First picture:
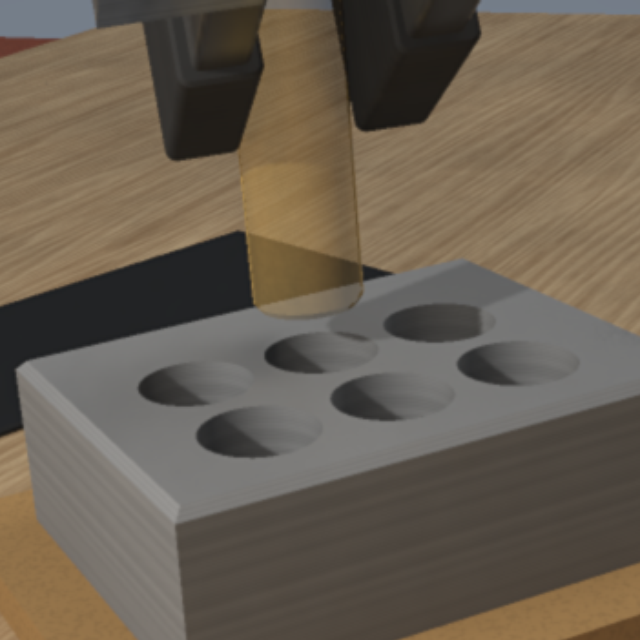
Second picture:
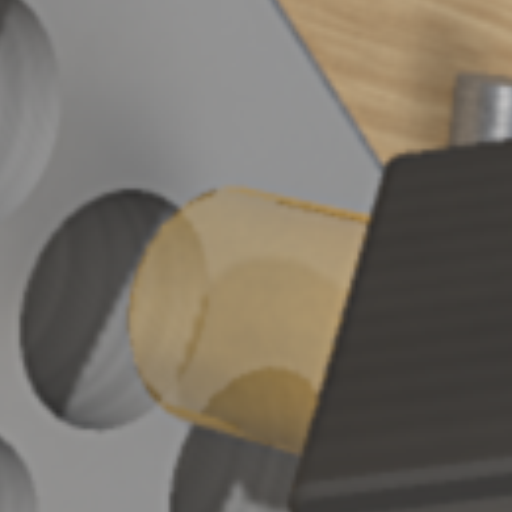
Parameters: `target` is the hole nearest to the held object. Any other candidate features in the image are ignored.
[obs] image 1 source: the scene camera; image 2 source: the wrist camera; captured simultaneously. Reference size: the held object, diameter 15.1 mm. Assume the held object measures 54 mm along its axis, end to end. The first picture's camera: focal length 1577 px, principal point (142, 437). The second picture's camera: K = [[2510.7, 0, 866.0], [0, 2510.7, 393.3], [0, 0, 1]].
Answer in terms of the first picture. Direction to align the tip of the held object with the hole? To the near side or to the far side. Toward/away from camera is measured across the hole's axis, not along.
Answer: Near side
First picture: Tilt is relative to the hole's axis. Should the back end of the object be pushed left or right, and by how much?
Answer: Right, 2°
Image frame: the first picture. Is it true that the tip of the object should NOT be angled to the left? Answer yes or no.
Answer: no
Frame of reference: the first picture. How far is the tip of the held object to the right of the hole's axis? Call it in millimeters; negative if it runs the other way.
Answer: -1.3
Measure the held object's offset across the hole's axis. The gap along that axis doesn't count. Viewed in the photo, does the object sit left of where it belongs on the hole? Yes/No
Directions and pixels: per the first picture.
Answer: Yes
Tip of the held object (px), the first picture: (308, 302)
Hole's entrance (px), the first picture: (320, 352)
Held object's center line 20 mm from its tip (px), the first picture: (296, 159)
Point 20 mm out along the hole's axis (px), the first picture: (313, 211)
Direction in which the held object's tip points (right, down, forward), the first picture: [0.13, 0.91, 0.41]
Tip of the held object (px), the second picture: (211, 303)
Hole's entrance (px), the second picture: (118, 310)
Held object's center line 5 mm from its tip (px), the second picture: (269, 318)
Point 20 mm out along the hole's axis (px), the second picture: (354, 381)
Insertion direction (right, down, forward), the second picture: [-0.85, -0.23, 0.48]
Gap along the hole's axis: 6.7 mm
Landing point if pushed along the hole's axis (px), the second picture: (135, 281)
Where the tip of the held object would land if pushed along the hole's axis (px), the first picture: (311, 347)
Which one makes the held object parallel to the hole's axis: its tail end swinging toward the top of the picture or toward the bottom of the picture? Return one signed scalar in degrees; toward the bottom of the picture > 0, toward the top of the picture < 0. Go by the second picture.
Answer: 1
